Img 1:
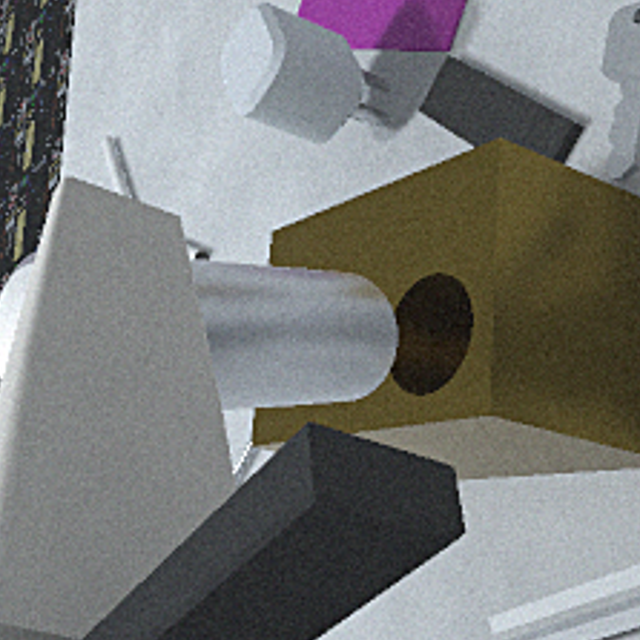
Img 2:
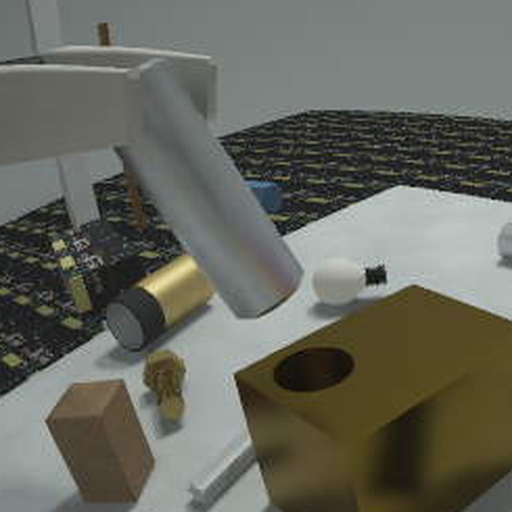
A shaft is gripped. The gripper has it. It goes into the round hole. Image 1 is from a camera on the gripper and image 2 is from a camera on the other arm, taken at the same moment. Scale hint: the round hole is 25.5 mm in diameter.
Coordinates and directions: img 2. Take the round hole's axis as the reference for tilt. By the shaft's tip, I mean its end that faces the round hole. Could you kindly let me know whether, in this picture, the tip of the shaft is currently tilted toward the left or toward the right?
The tip is tilted toward the right.
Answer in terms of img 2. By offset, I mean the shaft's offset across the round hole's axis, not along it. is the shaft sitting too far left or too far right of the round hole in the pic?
too far left
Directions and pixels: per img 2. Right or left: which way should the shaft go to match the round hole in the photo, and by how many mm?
Right, 8.2 mm
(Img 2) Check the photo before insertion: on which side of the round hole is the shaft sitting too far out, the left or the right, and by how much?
The left, 8.2 mm
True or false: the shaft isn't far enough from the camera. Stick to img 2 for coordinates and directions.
False
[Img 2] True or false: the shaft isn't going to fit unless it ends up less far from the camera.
True
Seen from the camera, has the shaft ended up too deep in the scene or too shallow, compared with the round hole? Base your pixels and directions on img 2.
Too deep
